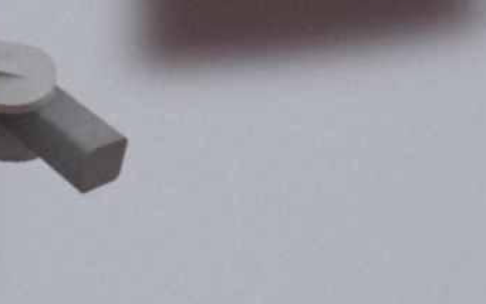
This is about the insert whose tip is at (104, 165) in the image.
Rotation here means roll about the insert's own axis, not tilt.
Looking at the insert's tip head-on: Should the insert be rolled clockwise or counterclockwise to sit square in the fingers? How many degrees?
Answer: 19.1 degrees counterclockwise

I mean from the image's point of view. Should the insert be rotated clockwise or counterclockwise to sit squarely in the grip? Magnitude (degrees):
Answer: 19.1 degrees counterclockwise

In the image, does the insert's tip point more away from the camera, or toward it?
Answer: toward

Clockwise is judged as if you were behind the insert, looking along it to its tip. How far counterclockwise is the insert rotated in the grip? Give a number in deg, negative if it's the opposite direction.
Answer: 19.1

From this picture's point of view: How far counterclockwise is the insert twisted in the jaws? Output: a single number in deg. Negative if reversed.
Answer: -19.1
